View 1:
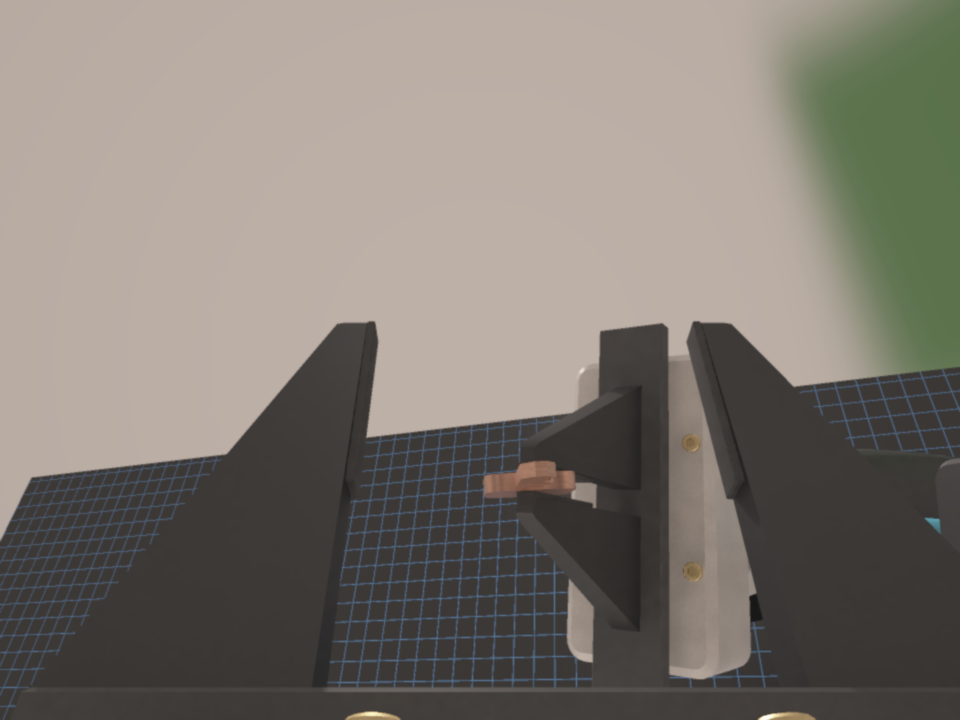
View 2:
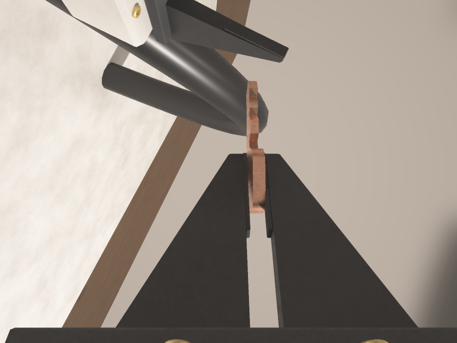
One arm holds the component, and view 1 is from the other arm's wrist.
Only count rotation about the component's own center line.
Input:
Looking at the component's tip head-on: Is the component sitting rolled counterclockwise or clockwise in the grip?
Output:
counterclockwise
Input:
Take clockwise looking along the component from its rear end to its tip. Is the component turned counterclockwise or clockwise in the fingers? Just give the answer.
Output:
clockwise
